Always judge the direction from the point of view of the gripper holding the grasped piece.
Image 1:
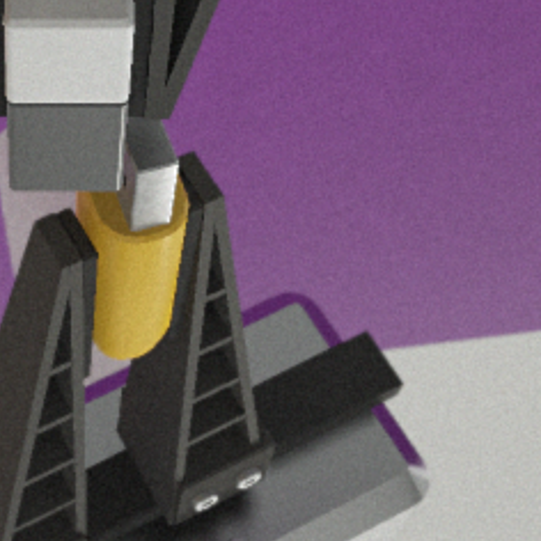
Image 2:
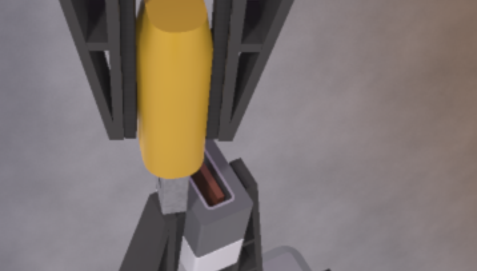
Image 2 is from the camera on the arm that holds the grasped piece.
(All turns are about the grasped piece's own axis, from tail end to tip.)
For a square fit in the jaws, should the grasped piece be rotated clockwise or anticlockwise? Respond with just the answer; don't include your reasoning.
clockwise
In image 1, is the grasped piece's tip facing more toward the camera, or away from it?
toward
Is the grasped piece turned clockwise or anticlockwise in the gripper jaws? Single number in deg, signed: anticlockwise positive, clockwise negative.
+10.5
